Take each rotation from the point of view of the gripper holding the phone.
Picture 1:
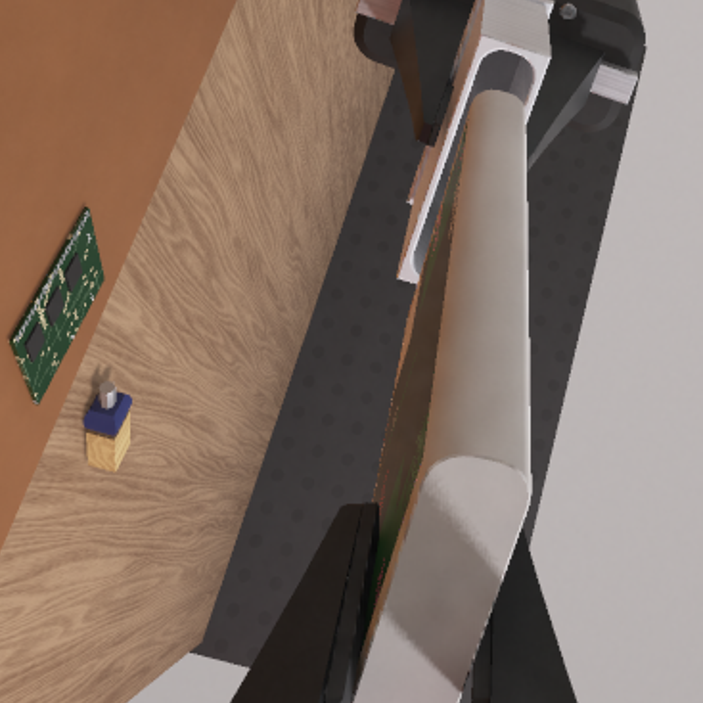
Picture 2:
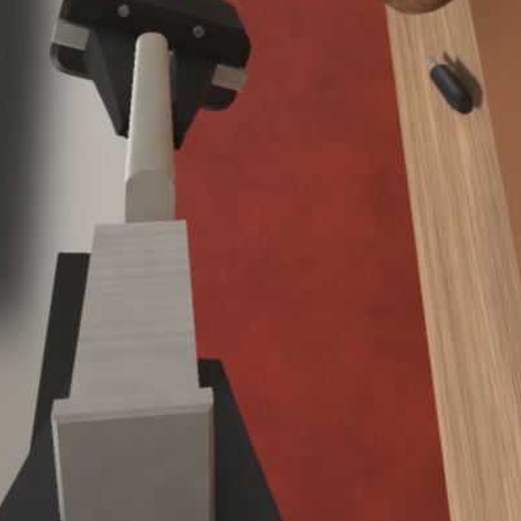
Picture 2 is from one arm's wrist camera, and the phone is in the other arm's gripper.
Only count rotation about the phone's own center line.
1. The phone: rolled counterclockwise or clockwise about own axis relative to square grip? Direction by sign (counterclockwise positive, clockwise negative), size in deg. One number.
-15
